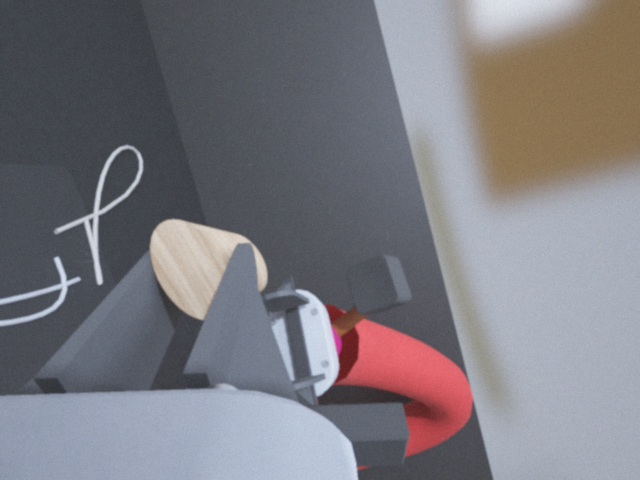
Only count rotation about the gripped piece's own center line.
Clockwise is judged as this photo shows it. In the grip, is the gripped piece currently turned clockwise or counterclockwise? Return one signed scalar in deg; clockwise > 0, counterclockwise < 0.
-30
